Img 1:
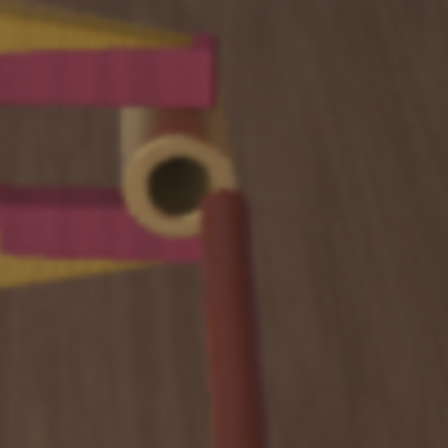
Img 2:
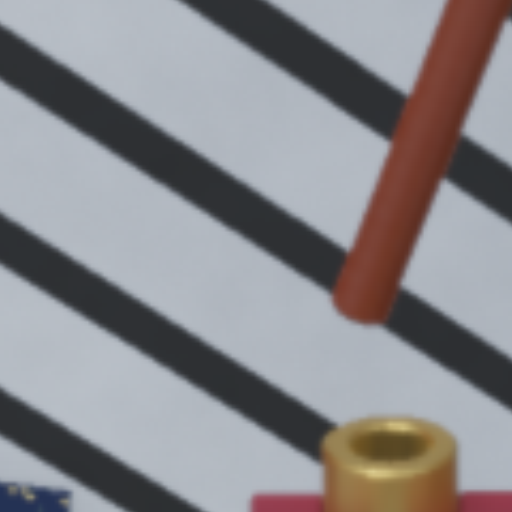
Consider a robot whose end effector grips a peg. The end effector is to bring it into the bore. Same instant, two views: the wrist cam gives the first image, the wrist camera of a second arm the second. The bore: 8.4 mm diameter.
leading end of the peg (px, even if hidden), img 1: [224, 203]
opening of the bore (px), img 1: [179, 188]
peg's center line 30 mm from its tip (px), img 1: [238, 396]
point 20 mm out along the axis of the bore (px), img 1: [186, 257]
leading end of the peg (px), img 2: [356, 314]
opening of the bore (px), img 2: [390, 442]
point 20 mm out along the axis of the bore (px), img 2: [389, 262]
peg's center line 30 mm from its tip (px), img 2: [461, 49]
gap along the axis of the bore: 12 mm
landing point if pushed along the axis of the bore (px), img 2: [358, 422]
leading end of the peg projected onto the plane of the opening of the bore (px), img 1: [217, 162]
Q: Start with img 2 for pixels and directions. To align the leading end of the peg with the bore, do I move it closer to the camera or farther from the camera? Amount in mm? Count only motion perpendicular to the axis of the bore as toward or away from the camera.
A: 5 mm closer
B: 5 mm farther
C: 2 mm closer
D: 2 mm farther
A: A
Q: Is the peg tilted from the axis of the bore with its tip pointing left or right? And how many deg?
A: left, 21°
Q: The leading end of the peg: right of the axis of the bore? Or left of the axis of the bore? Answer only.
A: left
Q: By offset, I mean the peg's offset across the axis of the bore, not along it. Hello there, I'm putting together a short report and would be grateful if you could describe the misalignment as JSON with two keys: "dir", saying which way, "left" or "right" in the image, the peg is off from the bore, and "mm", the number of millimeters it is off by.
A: {"dir": "left", "mm": 3}
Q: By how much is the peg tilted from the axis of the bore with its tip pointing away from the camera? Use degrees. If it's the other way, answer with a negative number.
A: 1
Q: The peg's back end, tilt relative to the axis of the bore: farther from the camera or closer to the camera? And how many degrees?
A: closer, 1°
